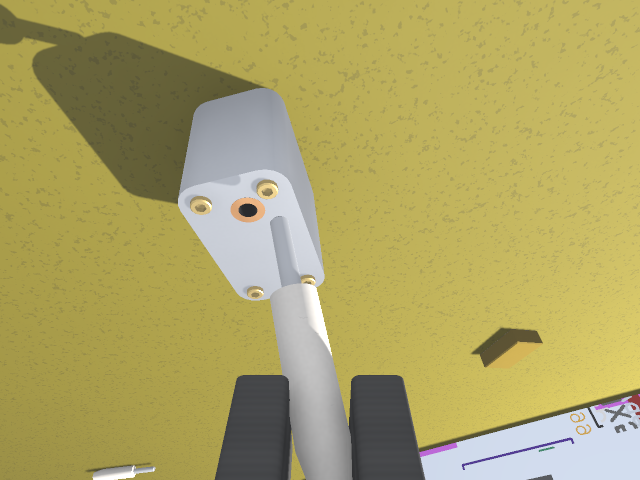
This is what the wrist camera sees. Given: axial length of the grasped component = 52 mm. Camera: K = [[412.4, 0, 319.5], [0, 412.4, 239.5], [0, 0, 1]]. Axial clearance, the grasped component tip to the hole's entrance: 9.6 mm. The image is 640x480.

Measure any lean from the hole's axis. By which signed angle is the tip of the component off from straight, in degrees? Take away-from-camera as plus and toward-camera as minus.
-9°
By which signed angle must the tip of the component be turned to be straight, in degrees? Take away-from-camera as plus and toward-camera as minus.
+9°
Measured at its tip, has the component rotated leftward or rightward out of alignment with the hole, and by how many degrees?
Leftward, 7°
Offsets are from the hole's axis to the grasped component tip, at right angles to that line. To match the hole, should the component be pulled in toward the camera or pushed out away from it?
Pushed out
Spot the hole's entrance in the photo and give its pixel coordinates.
(247, 210)
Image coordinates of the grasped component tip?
(278, 219)
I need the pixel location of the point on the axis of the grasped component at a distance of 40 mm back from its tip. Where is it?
(317, 413)
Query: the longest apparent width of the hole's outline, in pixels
19 px
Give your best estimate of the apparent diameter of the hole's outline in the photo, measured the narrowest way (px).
14 px
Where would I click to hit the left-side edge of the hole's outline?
(238, 210)
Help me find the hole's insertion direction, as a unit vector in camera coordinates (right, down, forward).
[-0.10, -0.74, 0.66]
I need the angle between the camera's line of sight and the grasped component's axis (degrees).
55 degrees
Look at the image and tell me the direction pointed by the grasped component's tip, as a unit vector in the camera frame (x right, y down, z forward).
[-0.21, -0.83, 0.51]
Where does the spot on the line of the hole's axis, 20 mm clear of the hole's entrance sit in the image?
(246, 276)
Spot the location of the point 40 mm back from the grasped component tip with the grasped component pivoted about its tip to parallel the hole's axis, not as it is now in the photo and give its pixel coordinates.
(287, 406)
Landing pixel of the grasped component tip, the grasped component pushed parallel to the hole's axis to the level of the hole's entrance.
(277, 190)
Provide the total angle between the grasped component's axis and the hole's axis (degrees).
12 degrees
